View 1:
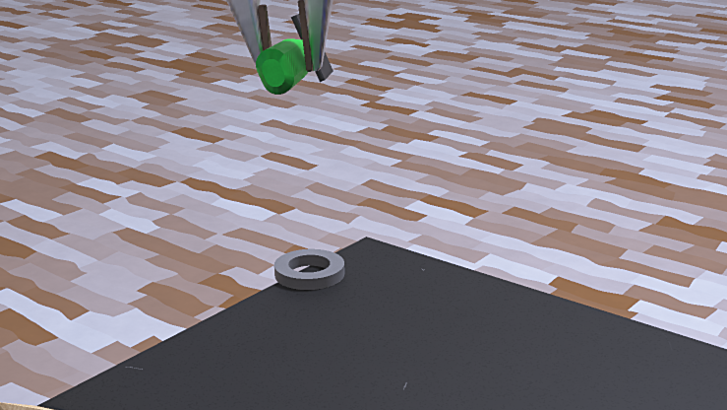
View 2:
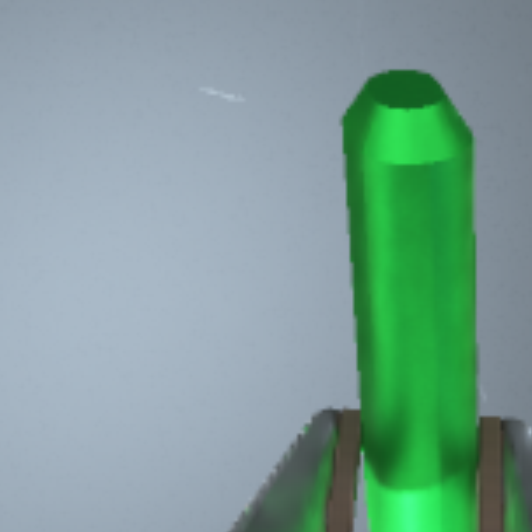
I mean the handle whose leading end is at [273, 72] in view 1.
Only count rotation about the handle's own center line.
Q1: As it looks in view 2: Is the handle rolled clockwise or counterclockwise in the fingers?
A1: counterclockwise
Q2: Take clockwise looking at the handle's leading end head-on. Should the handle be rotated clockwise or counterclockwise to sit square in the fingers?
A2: clockwise
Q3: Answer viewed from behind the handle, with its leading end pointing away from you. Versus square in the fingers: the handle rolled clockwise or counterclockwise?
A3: clockwise
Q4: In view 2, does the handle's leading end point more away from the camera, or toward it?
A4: toward
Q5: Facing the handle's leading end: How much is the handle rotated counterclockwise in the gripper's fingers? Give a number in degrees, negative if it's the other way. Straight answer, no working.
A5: 17
